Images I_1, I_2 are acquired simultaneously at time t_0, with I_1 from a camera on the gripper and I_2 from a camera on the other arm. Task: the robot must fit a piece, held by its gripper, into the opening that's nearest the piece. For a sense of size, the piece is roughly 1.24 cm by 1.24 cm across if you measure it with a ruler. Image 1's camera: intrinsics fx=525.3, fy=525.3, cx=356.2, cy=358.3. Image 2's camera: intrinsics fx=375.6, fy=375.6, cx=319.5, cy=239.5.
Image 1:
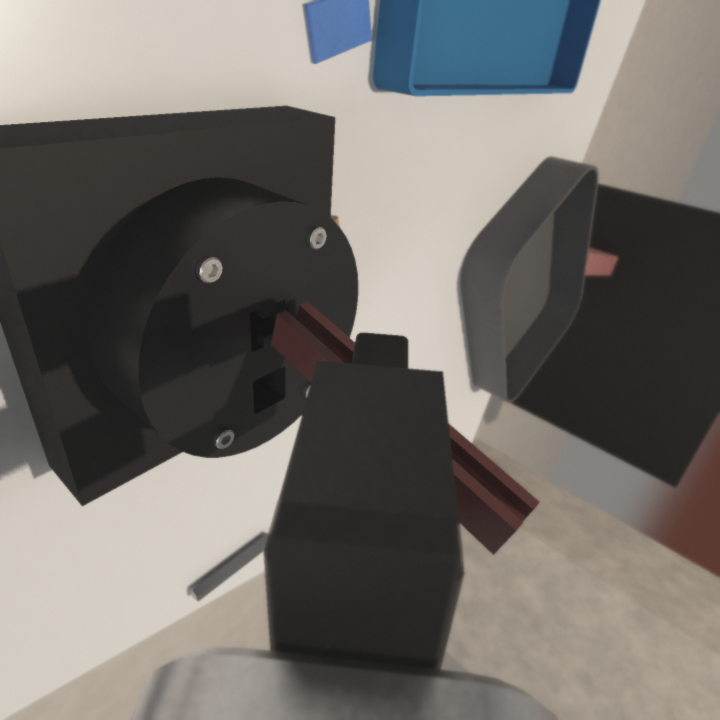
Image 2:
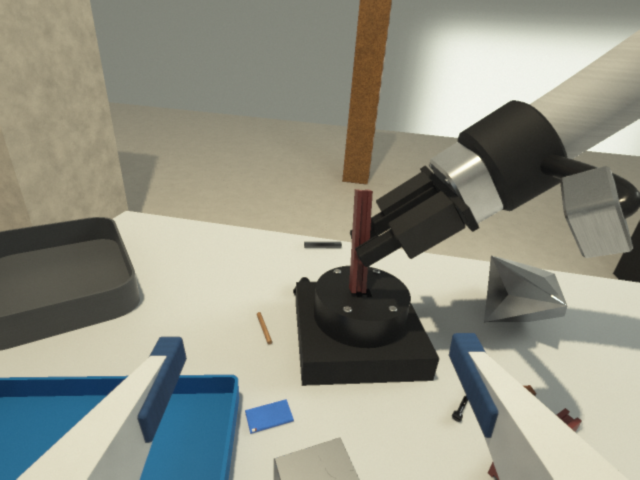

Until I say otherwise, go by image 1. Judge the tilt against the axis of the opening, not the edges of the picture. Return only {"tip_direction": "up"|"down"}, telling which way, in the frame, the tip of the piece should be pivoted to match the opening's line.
{"tip_direction": "down"}

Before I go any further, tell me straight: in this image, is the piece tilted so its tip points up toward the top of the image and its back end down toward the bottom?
Yes

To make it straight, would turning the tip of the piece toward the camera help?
No

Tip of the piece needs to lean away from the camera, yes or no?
Yes

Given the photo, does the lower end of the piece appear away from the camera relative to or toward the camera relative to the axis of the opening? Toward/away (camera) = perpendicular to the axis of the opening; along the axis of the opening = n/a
away

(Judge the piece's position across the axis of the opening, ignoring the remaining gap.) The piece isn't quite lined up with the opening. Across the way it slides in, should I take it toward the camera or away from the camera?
toward

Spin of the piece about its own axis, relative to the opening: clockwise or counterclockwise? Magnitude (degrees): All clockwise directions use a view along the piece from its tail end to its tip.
0°
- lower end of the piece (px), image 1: (289, 322)
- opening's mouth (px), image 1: (268, 325)
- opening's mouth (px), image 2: (363, 292)
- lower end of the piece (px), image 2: (357, 290)
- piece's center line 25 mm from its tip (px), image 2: (359, 262)
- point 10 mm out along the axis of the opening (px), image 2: (364, 283)
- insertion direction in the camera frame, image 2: [-0.07, 0.88, 0.46]
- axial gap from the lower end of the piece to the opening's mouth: 3.0 mm
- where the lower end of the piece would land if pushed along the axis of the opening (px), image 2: (356, 293)
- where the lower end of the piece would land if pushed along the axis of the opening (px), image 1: (282, 319)
